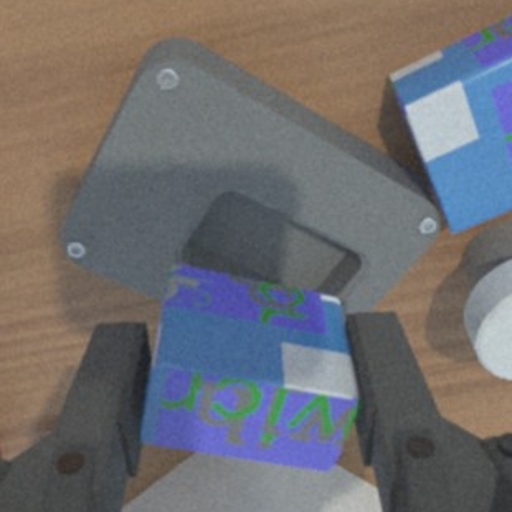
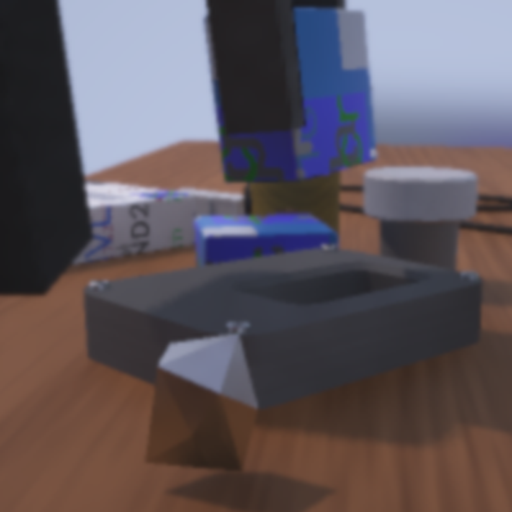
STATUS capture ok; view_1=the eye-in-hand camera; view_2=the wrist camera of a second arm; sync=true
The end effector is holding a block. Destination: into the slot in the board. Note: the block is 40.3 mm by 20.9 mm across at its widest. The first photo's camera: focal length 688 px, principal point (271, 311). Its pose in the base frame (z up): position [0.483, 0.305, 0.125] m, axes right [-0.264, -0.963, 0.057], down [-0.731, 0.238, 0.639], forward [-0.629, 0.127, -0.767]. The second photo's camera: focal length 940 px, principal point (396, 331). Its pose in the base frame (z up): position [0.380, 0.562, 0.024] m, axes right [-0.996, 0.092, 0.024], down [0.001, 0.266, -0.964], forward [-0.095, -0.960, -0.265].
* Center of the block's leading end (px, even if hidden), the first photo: (247, 316)
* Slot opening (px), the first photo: (273, 263)
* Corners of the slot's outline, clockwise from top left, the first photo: (224, 188), (370, 263), (314, 327), (174, 264)
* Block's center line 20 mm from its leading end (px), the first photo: (247, 369)
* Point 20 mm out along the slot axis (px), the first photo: (277, 310)
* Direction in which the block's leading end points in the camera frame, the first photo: [-0.03, -0.56, 0.83]
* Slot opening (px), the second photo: (334, 280)
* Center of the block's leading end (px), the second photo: (304, 171)
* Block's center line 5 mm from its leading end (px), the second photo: (302, 150)
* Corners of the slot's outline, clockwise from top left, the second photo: (228, 285), (360, 261), (432, 276), (302, 304)
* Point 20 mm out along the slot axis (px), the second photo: (334, 202)
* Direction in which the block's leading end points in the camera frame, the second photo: [0.08, 0.96, 0.27]
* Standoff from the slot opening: 28.3 mm
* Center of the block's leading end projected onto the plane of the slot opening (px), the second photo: (305, 285)
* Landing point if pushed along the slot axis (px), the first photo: (244, 248)
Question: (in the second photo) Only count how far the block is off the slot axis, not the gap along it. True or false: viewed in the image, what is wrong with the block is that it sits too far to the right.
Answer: False
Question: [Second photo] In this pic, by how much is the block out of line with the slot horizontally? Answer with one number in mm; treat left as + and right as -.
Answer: +7.3 mm
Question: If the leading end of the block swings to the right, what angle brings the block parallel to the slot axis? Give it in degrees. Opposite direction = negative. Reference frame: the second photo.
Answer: -6
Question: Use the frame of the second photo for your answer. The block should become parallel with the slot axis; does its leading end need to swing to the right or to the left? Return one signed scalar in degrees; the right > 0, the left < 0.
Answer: -6
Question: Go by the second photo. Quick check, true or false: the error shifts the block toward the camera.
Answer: True
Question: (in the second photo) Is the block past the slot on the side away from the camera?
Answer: No
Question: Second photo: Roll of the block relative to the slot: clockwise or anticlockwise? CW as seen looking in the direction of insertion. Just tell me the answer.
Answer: Anticlockwise
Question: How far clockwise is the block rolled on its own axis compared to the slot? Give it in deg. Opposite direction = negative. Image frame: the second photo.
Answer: -18
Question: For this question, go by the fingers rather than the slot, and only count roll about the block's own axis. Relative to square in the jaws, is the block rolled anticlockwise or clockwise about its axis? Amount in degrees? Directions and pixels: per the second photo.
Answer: Clockwise, 16 degrees
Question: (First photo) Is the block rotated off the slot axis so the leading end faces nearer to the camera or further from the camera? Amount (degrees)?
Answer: Further, 6 degrees
